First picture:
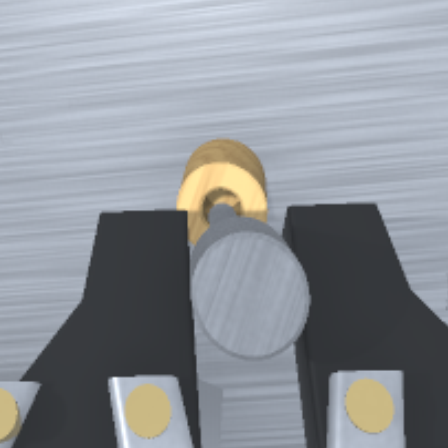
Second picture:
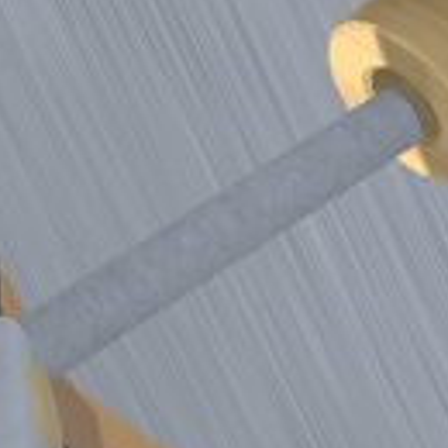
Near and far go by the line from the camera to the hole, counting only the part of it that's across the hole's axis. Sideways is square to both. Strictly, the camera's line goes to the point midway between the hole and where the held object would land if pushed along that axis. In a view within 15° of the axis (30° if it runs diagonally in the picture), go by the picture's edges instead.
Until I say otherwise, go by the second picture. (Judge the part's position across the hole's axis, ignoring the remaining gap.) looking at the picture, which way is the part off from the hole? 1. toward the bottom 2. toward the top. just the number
1
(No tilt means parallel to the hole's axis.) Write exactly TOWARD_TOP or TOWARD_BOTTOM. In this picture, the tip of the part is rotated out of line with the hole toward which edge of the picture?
TOWARD_BOTTOM
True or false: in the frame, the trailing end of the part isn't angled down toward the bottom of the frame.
True
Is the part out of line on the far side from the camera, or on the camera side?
On the camera side, 0.7 mm.
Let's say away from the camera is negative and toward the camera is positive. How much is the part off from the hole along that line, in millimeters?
+0.7 mm
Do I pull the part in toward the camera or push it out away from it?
Push it out away from the camera, 0.7 mm.
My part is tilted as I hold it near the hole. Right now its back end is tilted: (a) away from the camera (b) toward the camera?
a
